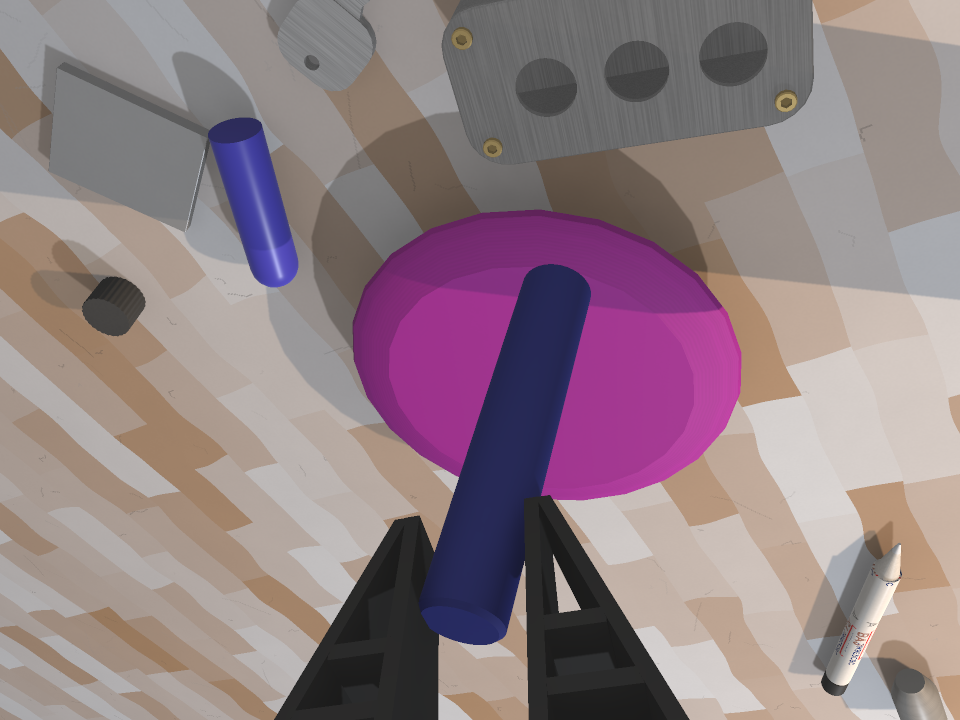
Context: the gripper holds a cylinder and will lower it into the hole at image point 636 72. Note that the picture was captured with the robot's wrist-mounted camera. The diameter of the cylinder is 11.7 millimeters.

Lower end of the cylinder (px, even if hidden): [557, 287]
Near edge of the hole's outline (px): [641, 40]
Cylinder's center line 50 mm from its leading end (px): [483, 545]
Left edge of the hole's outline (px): [604, 68]
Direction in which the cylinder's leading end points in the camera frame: [0.25, -0.74, 0.62]
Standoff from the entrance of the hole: 5.83 cm
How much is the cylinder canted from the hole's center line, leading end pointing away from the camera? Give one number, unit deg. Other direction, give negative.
-6.6
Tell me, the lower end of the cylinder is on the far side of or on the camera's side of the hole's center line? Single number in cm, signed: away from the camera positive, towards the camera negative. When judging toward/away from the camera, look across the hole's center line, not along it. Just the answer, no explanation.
1.24
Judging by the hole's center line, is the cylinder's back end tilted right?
No
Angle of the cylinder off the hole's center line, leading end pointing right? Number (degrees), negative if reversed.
4.6
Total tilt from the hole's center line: 8.1°
